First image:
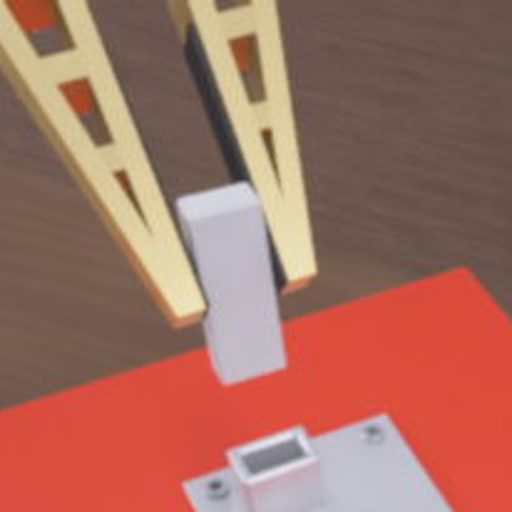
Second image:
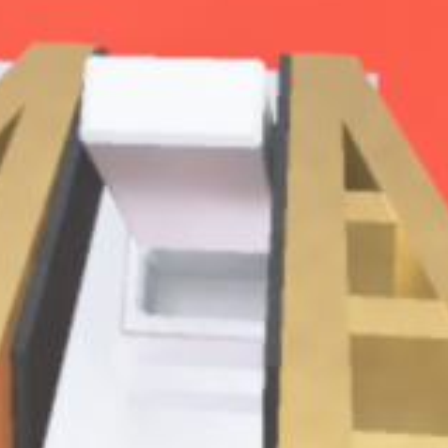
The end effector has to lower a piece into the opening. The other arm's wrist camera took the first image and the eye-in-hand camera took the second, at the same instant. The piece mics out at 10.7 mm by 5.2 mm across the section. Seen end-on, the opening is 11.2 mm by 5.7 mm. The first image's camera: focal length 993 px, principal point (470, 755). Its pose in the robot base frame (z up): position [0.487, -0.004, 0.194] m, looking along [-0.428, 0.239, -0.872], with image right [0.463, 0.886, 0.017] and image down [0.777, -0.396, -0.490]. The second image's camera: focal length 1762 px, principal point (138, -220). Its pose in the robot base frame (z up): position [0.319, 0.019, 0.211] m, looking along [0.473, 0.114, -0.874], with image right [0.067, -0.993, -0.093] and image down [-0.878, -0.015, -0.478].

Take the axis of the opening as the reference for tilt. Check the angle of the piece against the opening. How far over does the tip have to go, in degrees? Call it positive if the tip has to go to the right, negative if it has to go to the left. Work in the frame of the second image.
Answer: -2°
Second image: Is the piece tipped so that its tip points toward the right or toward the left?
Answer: Its tip points toward the right.
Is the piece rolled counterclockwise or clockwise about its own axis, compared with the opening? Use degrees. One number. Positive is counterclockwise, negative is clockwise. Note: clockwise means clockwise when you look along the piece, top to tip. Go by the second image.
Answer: 0
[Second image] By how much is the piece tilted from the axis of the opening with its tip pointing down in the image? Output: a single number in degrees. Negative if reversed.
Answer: -1
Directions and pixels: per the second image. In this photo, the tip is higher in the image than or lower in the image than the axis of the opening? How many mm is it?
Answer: higher, 0.4 mm
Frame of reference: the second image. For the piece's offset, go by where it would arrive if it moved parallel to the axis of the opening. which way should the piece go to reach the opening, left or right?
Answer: left
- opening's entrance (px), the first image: (273, 453)
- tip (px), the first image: (250, 369)
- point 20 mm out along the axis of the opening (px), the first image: (254, 360)
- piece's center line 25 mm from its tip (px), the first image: (222, 219)
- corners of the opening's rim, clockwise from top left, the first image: (238, 453), (296, 433), (308, 453), (250, 473)
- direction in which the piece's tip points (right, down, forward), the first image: [-0.03, 0.51, 0.86]
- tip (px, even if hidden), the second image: (211, 215)
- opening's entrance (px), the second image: (211, 281)
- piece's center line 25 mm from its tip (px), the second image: (176, 113)
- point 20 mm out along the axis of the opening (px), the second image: (195, 218)
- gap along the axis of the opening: 19.1 mm
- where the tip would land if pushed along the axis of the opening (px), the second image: (224, 276)
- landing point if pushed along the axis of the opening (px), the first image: (268, 457)
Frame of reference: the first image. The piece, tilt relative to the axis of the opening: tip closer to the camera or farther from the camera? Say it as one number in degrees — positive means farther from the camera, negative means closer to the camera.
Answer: -1
